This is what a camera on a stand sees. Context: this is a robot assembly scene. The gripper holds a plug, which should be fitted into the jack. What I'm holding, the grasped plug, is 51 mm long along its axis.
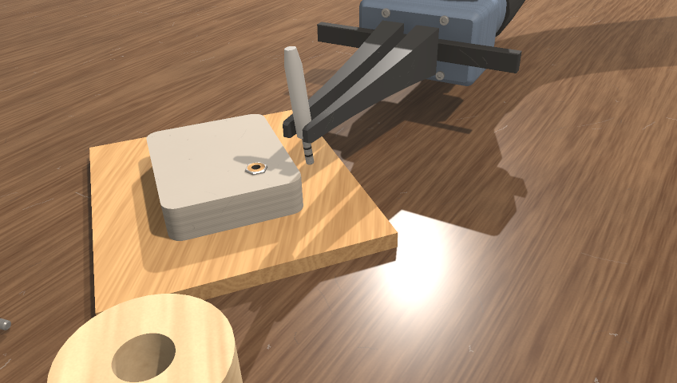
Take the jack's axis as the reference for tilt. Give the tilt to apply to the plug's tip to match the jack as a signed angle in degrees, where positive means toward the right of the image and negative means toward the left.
-5°
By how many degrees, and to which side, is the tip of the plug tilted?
5° to the right
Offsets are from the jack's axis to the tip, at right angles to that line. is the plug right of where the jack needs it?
yes
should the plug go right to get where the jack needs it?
no
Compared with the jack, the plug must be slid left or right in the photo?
Left
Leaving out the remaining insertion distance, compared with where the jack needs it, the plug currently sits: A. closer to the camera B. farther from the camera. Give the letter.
A
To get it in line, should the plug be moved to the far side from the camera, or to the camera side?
To the far side from the camera, 5 mm.
